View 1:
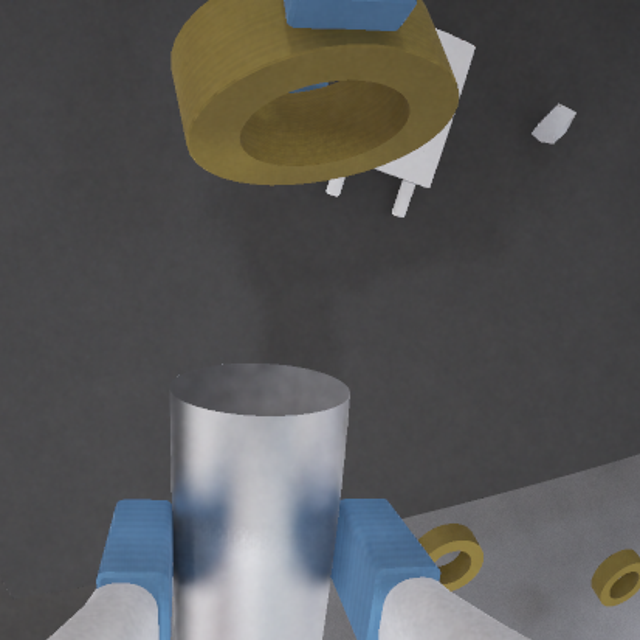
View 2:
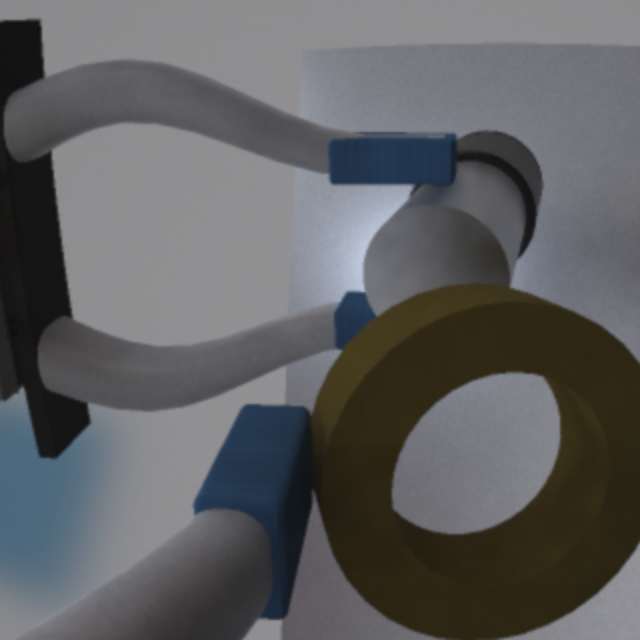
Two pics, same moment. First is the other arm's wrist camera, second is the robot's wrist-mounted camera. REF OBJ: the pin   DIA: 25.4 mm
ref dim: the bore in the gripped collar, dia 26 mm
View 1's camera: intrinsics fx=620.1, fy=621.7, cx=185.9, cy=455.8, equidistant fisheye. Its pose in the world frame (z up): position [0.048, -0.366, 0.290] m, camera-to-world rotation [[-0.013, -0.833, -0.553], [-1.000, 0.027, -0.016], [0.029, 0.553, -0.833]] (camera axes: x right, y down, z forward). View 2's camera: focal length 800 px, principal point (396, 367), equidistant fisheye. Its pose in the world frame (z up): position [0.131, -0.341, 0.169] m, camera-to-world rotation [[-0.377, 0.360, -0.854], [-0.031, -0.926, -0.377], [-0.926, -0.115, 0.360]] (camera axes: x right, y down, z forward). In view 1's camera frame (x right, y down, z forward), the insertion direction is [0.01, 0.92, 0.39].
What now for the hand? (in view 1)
Swing the gripped collar's tail end 13° right and 22° towards the camera, pivoting on its leading end. Move the gripped collar 8.6 mm left and 12.1 mm towards the camera. Then guide it straight on.

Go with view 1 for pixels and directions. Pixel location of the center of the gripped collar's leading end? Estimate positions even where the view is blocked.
(325, 127)

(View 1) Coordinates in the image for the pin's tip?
(259, 386)

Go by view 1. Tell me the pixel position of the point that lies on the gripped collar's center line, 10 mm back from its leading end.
(310, 74)

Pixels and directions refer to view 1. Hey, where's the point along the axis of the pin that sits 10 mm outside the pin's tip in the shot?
(261, 315)

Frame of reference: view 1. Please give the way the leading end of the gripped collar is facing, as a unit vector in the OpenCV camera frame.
[0.16, 0.99, -0.01]

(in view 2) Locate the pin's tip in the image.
(435, 278)

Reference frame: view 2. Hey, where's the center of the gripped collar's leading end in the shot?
(468, 442)

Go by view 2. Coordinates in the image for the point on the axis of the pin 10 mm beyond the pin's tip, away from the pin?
(425, 296)

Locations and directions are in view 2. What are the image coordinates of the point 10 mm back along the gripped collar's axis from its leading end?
(491, 469)

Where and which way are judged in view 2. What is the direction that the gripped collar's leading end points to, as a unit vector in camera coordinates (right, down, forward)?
[-0.20, -0.23, 0.95]

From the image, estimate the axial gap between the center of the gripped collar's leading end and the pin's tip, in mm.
37.3

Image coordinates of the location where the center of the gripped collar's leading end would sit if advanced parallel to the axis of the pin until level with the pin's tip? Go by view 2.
(494, 340)

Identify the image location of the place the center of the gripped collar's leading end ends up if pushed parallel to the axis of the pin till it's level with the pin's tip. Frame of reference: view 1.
(318, 367)

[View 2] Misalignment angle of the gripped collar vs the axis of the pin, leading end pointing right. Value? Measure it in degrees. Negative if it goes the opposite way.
-19

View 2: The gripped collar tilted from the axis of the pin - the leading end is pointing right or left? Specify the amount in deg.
19° left
